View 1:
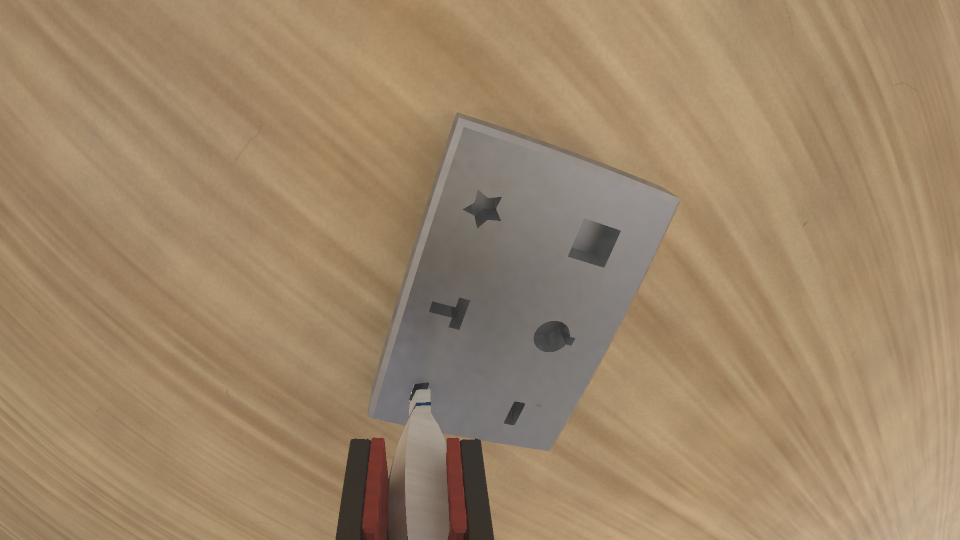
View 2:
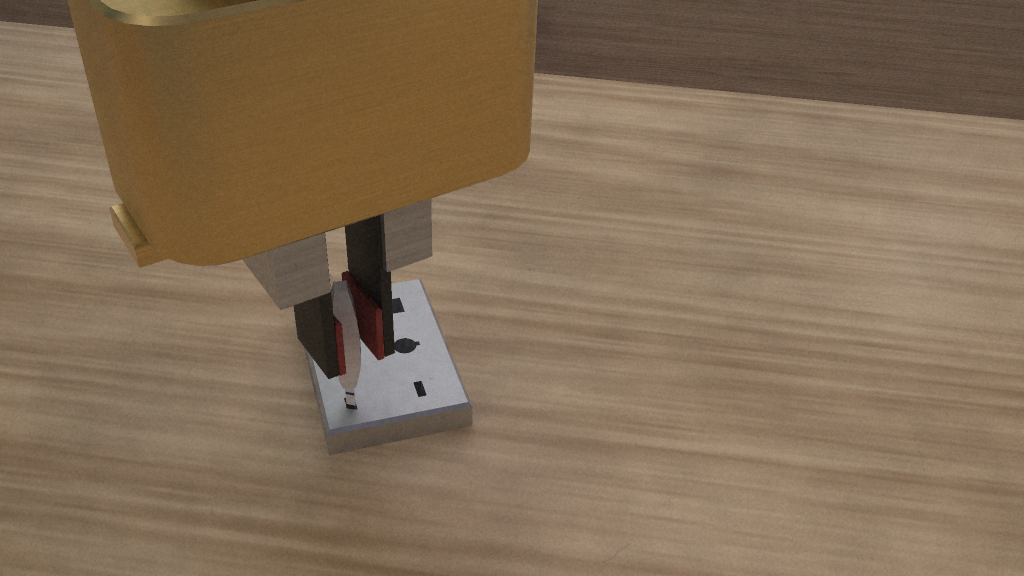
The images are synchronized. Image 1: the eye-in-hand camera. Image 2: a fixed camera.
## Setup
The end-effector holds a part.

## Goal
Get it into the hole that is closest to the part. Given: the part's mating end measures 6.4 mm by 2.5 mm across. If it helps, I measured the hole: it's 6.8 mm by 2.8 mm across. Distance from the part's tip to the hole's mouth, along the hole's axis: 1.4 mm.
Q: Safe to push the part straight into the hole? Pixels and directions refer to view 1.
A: No. Roll the part 5° counterclockwise, as seen from its tail end. Then push it straight in.
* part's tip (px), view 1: (418, 398)
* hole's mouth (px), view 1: (418, 394)
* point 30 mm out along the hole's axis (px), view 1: (417, 515)
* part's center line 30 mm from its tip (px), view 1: (418, 522)
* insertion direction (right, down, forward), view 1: [-0.09, -0.42, 0.90]
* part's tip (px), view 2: (350, 398)
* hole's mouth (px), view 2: (350, 402)
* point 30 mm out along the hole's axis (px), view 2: (343, 322)
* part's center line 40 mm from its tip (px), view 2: (340, 289)
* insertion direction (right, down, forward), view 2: [-0.04, 0.79, 0.62]
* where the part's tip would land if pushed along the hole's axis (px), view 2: (350, 402)
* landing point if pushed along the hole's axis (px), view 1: (418, 394)
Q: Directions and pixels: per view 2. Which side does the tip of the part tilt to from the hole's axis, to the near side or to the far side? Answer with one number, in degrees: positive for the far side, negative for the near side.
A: 0
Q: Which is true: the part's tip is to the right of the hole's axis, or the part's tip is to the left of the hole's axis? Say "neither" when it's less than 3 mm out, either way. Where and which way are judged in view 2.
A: neither
